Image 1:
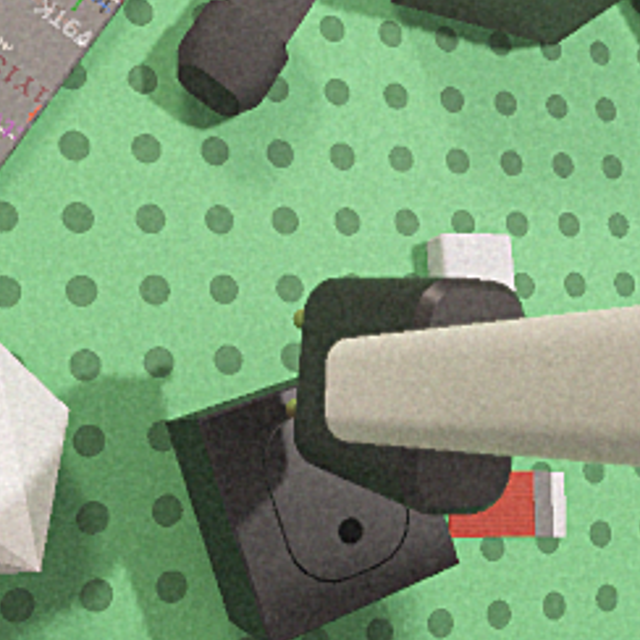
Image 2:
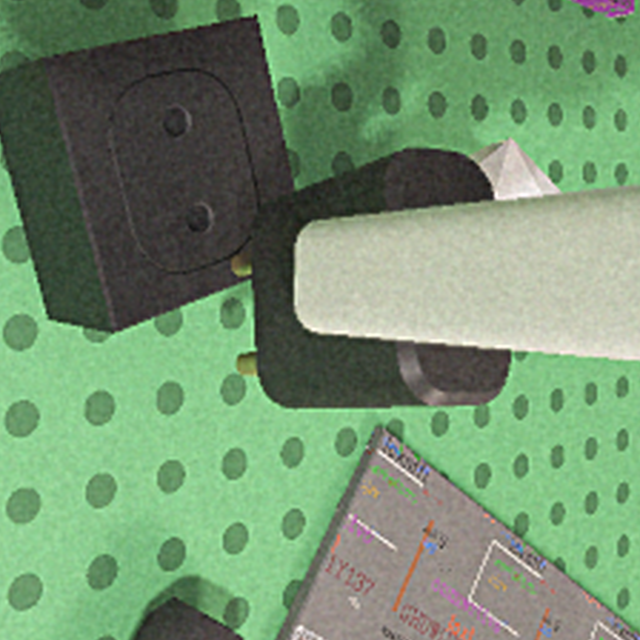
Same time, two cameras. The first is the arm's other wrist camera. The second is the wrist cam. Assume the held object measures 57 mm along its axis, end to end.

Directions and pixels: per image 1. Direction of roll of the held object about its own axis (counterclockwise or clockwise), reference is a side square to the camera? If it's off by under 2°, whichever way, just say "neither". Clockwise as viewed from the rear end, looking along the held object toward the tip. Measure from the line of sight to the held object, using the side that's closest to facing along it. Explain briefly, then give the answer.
Across its tip, its midline runs from [293, 417] to [301, 309]
Square to the camera, that would run from [286, 417] to [308, 310]
So it's rolled about 8° counterclockwise
=> counterclockwise
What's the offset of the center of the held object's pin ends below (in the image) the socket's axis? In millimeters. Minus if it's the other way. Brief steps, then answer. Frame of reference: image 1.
Tip at [297, 363], socket at [337, 490]
Gap along the axis ≈ 4.1 mm
Pushed straight in, it lands at [290, 365]
Its miss has a component of 126.4 px up in the image
Scale that way ≈ 4.62 px/mm
Offset = 126.4 / 4.62 = 27.4 mm
=> -27.4
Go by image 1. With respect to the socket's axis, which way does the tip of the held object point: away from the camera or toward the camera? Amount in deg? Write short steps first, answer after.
If it were straight, the held object would be seen about 23° from end-on
It's seen about 28° from end-on
Its rear end leans 28 - 23 = 5° away from the camera, so its tip points toward the camera
=> toward, 5°
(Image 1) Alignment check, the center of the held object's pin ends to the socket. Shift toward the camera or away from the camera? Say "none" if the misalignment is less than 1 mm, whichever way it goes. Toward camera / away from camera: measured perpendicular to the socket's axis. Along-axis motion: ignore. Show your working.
Image 1: tip at [297, 363], socket at [337, 490]
Image 2: tip at [241, 314], socket at [188, 170]
Let g be the gap along the axis, d the offset away from image 1's camera, and s the offset downward in image 1
s ≈ -27.3 mm
In image 1 it looks -11.2 mm out along the axis: 0.43 g + 0.89 d + 0.16 s = -11.2
In image 2 it looks 7.5 mm out along the axis: 0.55 g - 0.83 d + 0.1 s = 7.5
Solving: g = 4.1 mm, d = -9.6 mm
=> away
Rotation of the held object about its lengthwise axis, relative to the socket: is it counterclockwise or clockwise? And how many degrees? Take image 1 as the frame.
clockwise, 20°
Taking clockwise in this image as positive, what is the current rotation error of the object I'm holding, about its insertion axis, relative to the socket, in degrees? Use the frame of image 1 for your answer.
+20°
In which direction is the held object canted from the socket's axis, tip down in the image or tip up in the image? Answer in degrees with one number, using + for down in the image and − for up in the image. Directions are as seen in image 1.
-11
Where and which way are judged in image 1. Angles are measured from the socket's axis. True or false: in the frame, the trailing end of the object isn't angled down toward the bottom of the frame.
False
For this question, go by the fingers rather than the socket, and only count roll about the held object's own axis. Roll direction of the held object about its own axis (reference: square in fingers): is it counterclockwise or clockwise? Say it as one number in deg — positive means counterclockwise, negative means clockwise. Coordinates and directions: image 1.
+1
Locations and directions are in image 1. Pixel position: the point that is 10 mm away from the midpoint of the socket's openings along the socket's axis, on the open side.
[358, 492]
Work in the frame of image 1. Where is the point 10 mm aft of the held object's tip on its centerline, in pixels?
[320, 368]
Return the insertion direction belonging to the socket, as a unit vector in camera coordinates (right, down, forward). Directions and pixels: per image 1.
[-0.29, 0.10, 0.95]
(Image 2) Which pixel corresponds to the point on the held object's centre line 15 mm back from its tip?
[285, 305]
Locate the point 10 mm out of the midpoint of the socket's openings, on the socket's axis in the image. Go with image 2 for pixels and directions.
[218, 167]
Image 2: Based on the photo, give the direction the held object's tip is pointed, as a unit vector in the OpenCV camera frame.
[-0.46, 0.18, 0.87]
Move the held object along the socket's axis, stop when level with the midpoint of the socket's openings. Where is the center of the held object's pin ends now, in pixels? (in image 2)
[228, 312]
